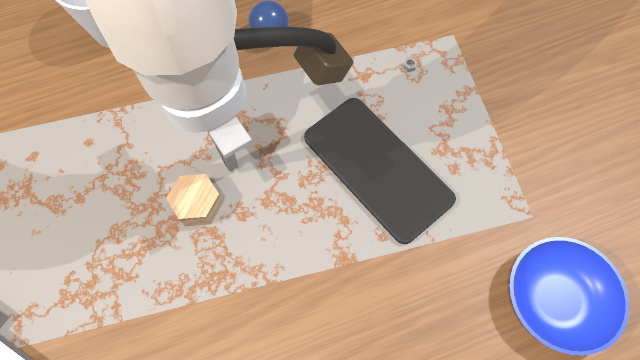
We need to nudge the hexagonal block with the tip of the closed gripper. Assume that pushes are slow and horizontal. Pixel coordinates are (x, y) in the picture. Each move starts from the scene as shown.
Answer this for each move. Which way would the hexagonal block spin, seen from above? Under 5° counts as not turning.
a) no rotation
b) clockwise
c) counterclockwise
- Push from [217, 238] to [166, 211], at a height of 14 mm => b
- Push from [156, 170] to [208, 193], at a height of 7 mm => b
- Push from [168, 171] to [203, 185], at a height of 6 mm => b
